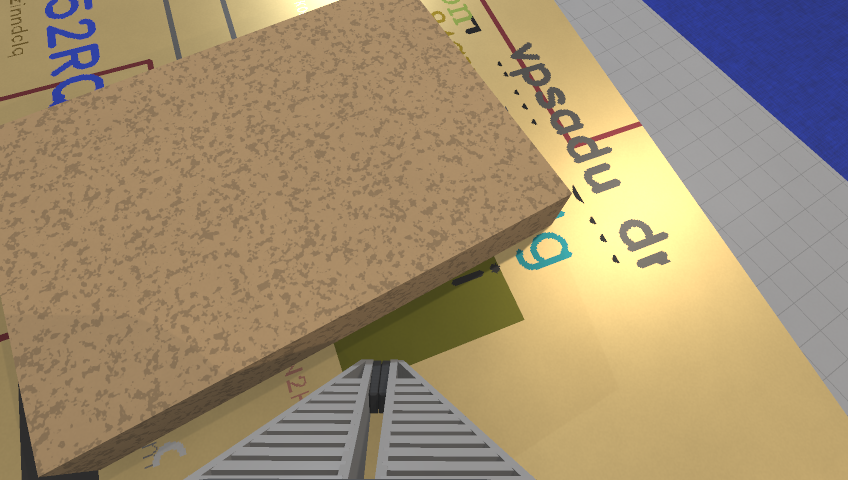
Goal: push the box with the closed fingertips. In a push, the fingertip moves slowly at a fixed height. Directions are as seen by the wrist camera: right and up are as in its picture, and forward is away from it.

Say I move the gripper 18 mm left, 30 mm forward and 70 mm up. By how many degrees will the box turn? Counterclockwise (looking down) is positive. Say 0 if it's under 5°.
22

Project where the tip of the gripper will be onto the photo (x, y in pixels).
(339, 150)

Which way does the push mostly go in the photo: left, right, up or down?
up

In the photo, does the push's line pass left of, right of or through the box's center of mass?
Right of it
